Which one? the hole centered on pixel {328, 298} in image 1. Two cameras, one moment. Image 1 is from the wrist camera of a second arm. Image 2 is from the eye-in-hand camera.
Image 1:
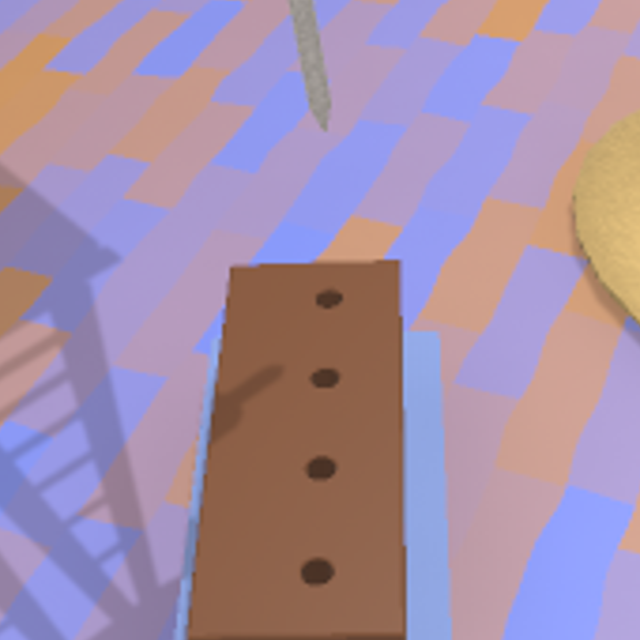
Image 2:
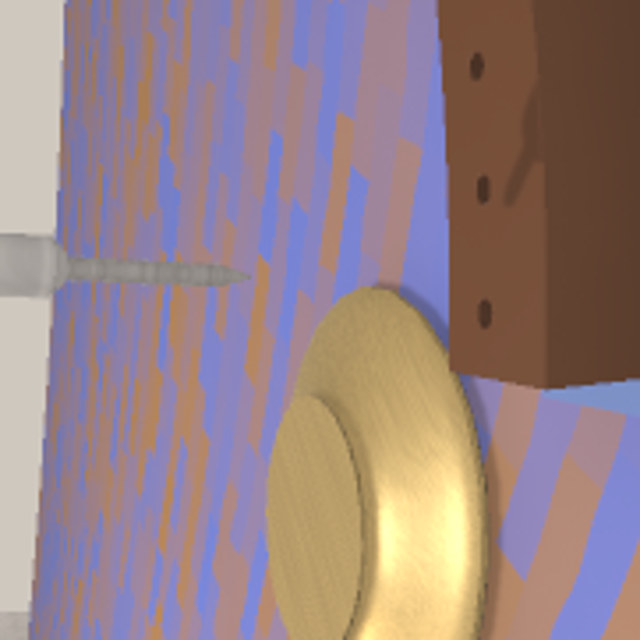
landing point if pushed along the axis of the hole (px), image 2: (477, 268)
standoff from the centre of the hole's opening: 0.0382 m

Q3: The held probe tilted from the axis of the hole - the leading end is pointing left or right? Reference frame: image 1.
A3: right
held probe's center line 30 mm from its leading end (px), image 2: (49, 267)
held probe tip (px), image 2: (250, 277)

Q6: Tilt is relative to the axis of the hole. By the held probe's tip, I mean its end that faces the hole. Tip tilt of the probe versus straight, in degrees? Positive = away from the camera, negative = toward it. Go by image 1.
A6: +3.5°

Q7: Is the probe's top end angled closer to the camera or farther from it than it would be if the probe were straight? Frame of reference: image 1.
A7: It's angled closer to the camera.
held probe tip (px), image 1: (325, 130)

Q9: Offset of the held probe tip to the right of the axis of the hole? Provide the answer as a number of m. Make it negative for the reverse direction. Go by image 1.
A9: 0.0015

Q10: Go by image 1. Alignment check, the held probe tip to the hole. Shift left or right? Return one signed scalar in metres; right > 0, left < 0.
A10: -0.0015
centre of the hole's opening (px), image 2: (484, 313)
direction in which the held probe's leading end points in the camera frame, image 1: [0.11, 0.54, 0.84]
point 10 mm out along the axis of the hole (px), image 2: (428, 317)

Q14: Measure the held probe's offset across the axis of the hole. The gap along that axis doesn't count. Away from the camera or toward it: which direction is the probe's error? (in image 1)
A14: Toward the camera.
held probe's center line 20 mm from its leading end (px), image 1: (303, 15)
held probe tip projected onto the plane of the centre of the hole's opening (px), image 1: (339, 325)

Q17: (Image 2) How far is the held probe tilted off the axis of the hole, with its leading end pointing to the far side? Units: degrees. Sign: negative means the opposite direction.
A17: 4.9
